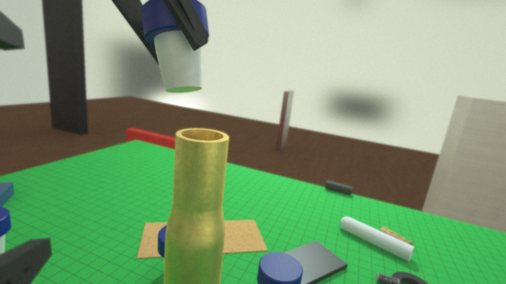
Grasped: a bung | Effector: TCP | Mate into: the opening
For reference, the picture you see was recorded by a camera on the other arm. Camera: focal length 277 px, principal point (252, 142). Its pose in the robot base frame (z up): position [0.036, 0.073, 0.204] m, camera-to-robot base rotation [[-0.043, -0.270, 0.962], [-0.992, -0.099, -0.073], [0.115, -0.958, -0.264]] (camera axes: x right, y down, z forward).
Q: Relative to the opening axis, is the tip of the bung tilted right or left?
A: Right

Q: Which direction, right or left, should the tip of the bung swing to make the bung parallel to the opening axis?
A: Left

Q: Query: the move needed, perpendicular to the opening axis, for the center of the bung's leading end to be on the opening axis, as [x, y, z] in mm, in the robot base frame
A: [5.2, -12.1, 0.0]

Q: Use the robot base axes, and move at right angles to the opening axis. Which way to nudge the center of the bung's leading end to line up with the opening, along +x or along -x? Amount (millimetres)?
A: Hard to tell from this view: somewhere between 3 mm +x and 13 mm +x. I'd look again from closer, or from another side.

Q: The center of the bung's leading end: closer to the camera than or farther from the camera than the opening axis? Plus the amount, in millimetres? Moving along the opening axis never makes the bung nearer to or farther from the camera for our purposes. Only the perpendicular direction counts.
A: Unclear from this view: somewhere between 11 mm closer and 0 mm. A closer look or another angle would help.

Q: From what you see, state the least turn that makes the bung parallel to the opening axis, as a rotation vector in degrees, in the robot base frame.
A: [12, -14, 0]

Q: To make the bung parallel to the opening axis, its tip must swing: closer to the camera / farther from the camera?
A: Farther

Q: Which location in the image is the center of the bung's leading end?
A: (184, 89)

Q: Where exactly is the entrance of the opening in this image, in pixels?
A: (202, 134)

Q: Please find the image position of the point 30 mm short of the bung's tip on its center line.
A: (177, 38)

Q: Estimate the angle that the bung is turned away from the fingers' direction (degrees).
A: 30°

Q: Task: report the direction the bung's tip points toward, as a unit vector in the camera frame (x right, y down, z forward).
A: [0.11, 0.99, 0.04]

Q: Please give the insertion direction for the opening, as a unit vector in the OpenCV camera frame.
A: [-0.11, 0.96, 0.26]

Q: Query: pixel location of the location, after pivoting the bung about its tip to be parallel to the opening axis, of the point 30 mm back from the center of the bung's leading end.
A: (186, 36)

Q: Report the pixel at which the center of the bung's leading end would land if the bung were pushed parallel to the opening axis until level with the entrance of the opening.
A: (181, 134)
